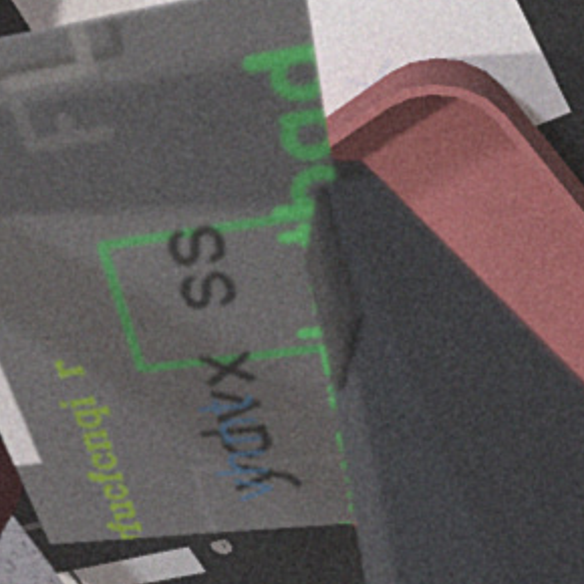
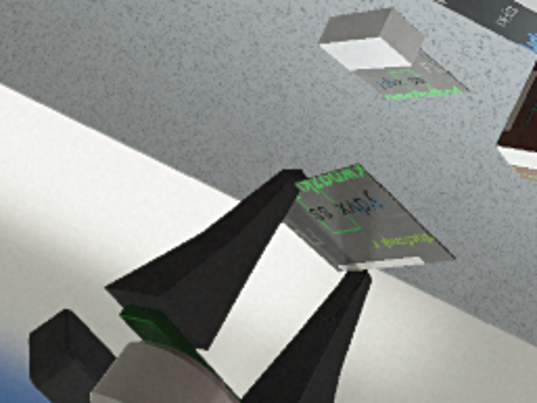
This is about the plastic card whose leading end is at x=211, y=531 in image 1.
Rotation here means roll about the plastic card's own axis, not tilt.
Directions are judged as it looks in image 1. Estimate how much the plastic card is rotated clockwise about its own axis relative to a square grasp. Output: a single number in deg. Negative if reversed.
6
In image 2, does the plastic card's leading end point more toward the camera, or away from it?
toward
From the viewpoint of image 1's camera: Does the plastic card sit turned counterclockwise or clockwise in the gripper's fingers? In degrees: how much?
clockwise, 6 degrees
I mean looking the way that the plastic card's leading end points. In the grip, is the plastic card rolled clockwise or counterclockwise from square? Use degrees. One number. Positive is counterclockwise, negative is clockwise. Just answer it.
-6
